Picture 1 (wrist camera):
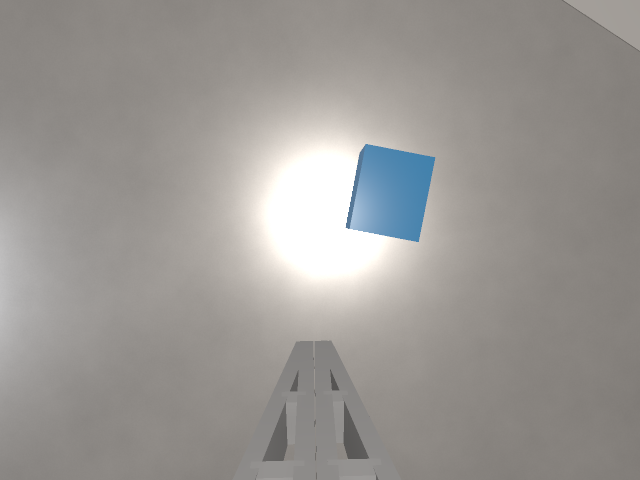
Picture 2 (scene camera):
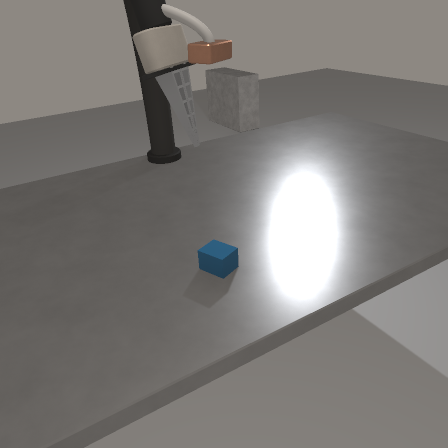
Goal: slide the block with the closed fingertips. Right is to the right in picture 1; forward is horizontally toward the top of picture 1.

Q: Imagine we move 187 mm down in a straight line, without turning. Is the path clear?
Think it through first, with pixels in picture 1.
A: Path of the gripper's tip: [313, 348] to [312, 270]
Height above the table: 179 mm to -8 mm
After 179 mm, a finger hits the table at [312, 275].
Answer: No
